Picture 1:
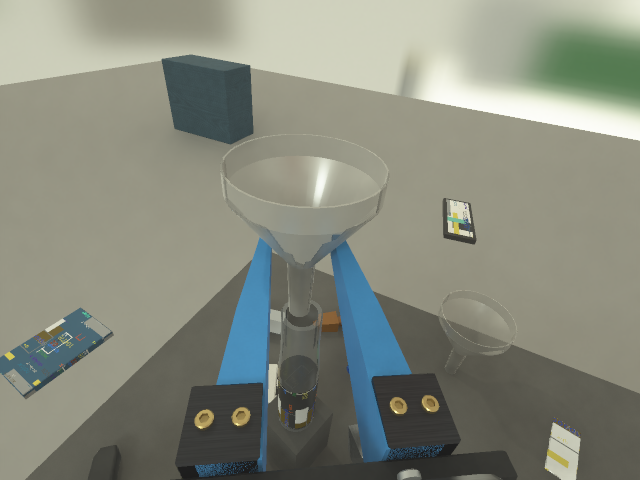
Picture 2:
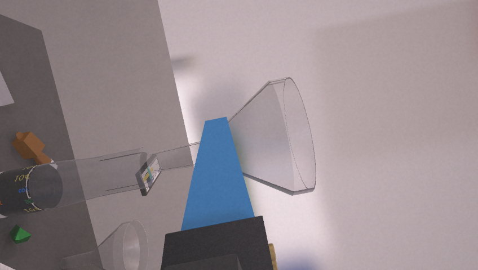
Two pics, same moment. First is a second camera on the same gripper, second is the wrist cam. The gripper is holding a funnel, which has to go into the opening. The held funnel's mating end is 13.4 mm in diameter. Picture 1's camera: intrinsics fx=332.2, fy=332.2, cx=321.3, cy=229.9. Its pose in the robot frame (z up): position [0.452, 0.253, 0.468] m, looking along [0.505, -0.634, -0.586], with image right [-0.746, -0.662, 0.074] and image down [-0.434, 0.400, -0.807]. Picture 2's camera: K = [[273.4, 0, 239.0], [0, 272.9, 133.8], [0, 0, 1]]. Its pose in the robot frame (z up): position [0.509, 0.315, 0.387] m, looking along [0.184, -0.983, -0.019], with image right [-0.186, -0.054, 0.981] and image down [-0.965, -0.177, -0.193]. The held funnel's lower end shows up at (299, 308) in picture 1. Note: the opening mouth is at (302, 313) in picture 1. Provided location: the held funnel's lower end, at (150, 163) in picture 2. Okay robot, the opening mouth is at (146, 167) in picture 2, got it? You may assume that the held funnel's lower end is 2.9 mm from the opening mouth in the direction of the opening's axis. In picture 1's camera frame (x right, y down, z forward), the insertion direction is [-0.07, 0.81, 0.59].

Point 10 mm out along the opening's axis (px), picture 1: (302, 300)
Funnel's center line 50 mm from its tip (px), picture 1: (303, 230)
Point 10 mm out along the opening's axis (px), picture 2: (164, 163)
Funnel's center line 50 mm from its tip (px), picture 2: (241, 145)
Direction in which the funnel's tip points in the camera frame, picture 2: [-0.98, 0.19, 0.02]
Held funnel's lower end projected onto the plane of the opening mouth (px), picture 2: (145, 164)
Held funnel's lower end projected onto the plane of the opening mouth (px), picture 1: (299, 312)
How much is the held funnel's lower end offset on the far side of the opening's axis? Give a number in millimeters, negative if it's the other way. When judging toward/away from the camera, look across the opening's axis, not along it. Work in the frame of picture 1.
1
